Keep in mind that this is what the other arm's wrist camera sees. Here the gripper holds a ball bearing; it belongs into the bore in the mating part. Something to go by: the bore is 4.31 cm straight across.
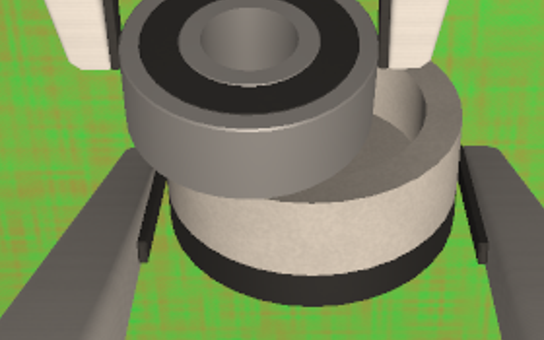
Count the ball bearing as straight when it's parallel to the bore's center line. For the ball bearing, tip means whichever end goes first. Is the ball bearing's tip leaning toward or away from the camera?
It's leaning away from the camera.
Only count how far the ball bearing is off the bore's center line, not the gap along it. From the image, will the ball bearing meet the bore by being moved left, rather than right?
No
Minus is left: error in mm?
-11.1 mm
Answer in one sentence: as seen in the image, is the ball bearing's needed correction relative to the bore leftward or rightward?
Its needed correction is rightward.
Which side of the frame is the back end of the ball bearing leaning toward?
Right
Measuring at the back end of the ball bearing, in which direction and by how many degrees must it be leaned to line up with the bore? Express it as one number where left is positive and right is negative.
+2°
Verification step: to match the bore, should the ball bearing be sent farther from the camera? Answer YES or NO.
YES
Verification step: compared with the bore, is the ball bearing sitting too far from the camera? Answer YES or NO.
NO
